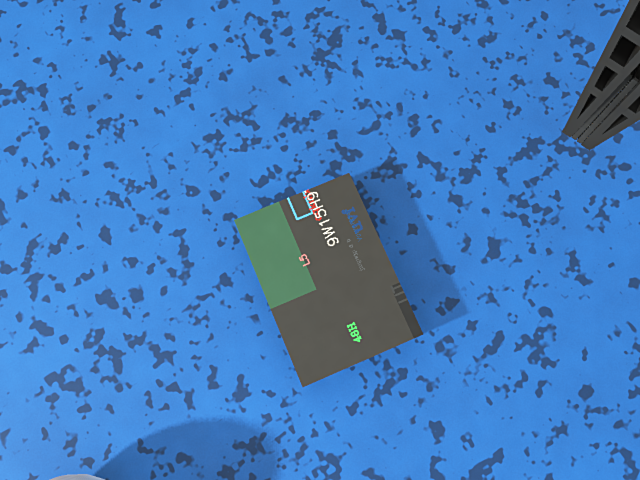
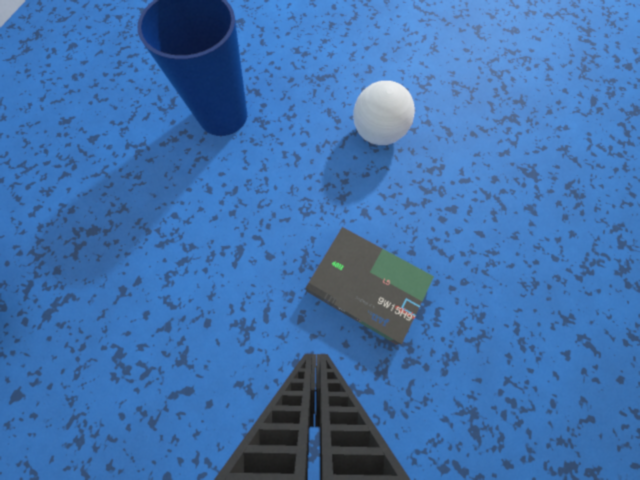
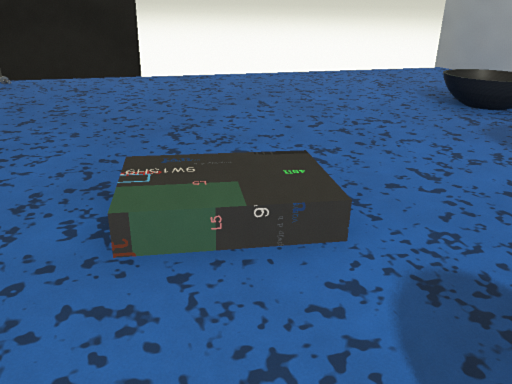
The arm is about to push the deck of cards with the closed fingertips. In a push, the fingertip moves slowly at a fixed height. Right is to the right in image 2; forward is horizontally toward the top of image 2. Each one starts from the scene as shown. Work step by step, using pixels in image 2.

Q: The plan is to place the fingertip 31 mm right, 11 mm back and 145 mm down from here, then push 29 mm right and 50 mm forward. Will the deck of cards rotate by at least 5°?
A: Center of mass: [368, 284]
Path: [352, 377] to [383, 316]
Looking along the push, its line passes 25 mm right of the center of mass.
Pushing on the right turns it counterclockwise.
Answer: Yes

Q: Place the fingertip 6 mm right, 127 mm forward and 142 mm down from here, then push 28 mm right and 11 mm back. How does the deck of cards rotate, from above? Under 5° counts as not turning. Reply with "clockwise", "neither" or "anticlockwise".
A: Center of mass: [368, 284]
Path: [322, 223] to [351, 234]
Looking along the push, its line passes 39 mm left of the center of mass.
Pushing on the left turns it clockwise.
Answer: clockwise

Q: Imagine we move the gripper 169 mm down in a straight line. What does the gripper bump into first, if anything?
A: Path of the gripper's tip: [315, 370] to [316, 362]
Height above the table: 153 mm to -16 mm
After 150 mm, a finger hits the table at [313, 371].
Answer: The table

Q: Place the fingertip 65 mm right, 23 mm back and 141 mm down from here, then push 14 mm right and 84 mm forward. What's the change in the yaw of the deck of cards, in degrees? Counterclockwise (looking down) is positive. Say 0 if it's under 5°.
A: Center of mass: [368, 284]
Path: [394, 393] to [402, 291]
Looking along the push, its line passes 31 mm right of the center of mass.
Pushing on the right turns it counterclockwise.
Answer: 33

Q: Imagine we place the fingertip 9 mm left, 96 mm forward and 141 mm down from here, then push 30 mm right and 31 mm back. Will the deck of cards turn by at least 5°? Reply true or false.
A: Center of mass: [368, 284]
Path: [306, 254] to [339, 287]
Looking along the push, its line passes 22 mm right of the center of mass.
Pushing on the right turns it counterclockwise.
Answer: true

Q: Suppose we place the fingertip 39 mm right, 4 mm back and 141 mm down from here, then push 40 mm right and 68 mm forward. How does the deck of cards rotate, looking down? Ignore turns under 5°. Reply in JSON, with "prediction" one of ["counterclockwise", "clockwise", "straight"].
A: Center of mass: [368, 284]
Path: [362, 368] to [402, 288]
Looking along the push, its line passes 28 mm right of the center of mass.
Pushing on the right turns it counterclockwise.
Answer: {"prediction": "counterclockwise"}
